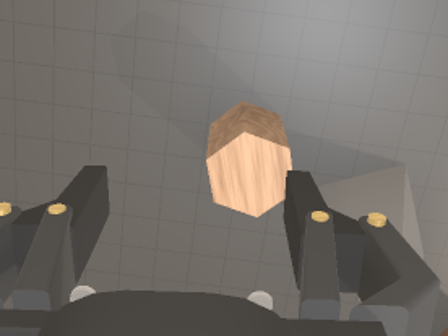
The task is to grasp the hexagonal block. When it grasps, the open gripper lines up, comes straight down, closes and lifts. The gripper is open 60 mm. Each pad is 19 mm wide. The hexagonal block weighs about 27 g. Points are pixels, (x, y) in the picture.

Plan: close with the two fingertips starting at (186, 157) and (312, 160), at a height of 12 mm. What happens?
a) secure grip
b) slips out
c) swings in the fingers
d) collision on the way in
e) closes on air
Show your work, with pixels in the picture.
Way in: clear.
The fingers overlap it by 31 mm from their tips.
Width at the pads: 36 mm
Once gripped, the pads press on it about 5° from head-on.
Weight: about 27 g
Center of mass: (249, 155), 7 mm horizontally from the middle of where it's gripped
The pads can hold that.
Answer: a
